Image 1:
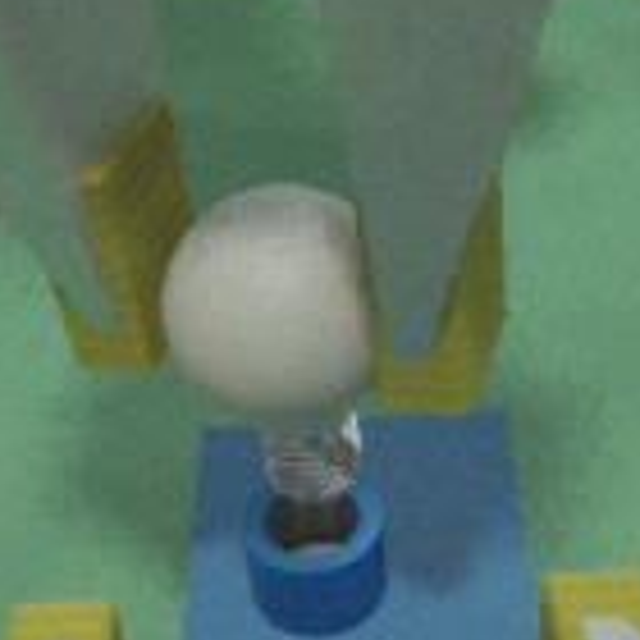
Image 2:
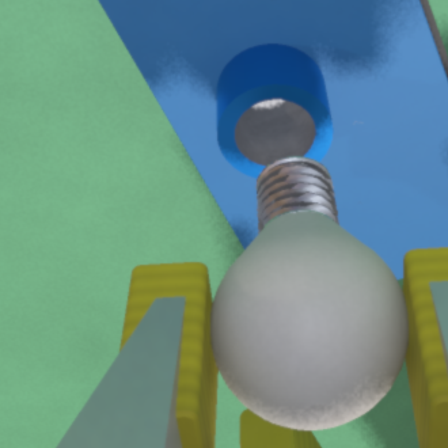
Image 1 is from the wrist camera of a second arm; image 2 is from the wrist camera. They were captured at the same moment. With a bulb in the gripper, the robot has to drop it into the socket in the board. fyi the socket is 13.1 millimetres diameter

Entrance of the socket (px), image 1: (311, 518)
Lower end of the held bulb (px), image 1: (315, 467)
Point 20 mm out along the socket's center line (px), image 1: (295, 404)
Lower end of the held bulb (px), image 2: (294, 182)
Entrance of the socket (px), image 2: (275, 134)
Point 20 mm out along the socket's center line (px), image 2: (282, 212)
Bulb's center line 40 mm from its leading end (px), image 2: (318, 410)
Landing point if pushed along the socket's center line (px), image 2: (289, 140)
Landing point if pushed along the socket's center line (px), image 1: (323, 529)
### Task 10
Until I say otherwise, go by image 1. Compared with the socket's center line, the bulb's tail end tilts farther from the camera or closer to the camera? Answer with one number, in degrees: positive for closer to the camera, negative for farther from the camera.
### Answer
+6
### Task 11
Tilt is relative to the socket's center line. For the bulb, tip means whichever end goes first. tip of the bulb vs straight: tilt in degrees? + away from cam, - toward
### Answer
+6°
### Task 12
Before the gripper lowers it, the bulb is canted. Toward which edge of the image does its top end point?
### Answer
Left
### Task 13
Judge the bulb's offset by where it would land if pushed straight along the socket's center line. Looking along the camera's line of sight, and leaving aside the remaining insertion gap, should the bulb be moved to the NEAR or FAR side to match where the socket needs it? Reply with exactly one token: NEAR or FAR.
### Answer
FAR
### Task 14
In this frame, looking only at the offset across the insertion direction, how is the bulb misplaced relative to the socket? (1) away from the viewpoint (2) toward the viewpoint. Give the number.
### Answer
2
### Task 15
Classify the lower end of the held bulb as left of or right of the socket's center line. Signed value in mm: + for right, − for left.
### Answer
+1.4
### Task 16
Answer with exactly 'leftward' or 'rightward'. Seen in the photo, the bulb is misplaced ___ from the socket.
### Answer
rightward
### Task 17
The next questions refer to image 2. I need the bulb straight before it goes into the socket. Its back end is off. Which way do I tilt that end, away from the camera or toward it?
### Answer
Toward the camera.
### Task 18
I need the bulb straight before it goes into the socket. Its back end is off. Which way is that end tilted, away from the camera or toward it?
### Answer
Away from the camera.
